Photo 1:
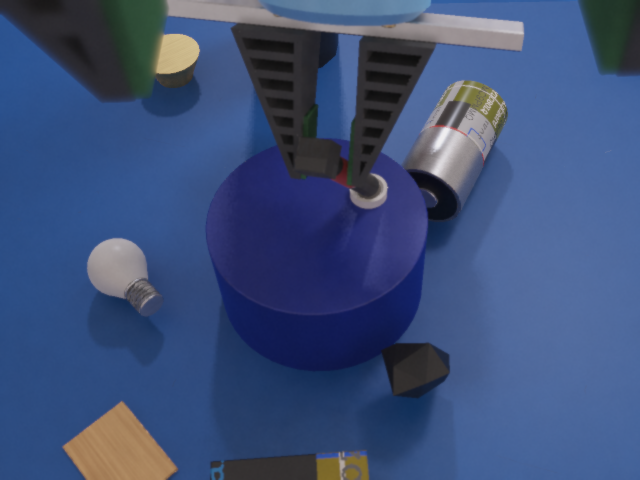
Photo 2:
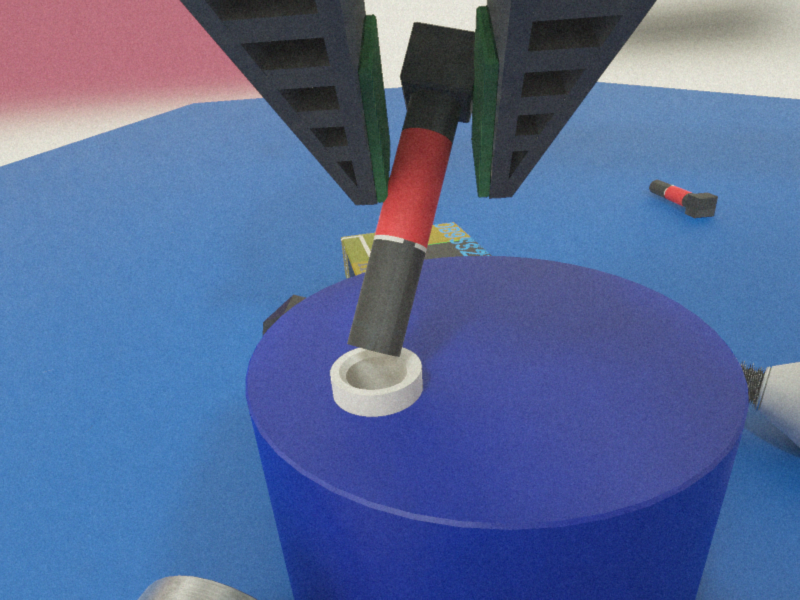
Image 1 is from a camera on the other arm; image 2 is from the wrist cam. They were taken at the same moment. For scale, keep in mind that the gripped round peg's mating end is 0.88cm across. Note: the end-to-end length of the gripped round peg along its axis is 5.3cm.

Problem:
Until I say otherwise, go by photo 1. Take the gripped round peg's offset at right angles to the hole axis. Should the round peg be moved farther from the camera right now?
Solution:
Yes

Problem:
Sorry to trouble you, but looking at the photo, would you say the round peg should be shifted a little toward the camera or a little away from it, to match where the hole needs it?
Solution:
away

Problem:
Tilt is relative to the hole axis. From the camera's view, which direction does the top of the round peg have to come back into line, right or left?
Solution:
Right

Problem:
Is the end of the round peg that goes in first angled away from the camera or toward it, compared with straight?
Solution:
away

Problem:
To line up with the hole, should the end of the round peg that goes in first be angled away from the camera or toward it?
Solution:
toward
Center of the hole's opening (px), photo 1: (368, 187)
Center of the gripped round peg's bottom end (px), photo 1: (368, 185)
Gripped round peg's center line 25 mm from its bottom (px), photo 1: (343, 172)
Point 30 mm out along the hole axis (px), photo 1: (368, 134)
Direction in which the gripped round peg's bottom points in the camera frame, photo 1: [0.41, 0.13, 0.90]
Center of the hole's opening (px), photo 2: (375, 367)
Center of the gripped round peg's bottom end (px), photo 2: (373, 350)
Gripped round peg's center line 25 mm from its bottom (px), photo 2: (410, 203)
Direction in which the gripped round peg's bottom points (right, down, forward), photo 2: [-0.24, 0.97, -0.07]
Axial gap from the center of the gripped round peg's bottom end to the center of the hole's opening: 2.6 mm
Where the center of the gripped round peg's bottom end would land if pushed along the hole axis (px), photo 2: (374, 363)
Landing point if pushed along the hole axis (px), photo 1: (368, 190)
